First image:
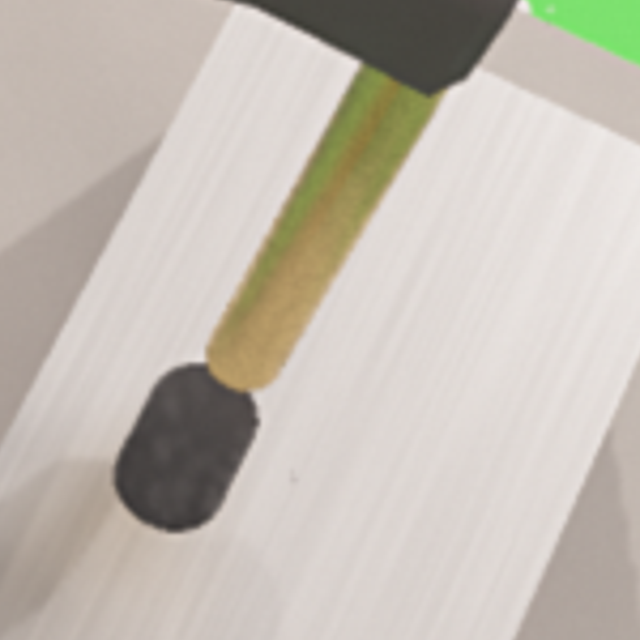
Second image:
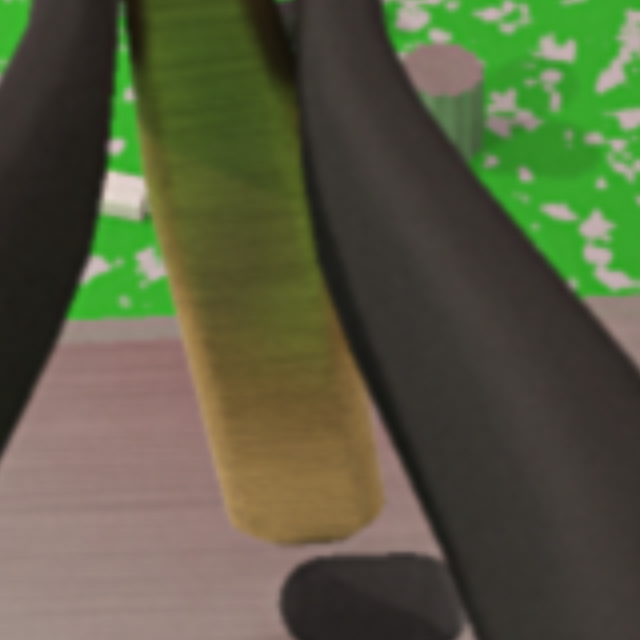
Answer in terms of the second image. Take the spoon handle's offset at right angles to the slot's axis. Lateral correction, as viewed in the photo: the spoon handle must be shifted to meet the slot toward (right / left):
Right
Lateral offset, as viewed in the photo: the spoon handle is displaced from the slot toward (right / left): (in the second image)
Left
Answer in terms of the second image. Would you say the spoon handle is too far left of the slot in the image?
Yes
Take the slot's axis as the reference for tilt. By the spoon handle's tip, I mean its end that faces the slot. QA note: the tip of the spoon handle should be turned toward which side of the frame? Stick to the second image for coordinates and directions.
Left
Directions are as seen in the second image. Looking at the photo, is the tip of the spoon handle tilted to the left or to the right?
To the right.
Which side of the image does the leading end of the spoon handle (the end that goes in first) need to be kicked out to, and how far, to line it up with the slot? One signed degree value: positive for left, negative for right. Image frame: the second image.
5.7°
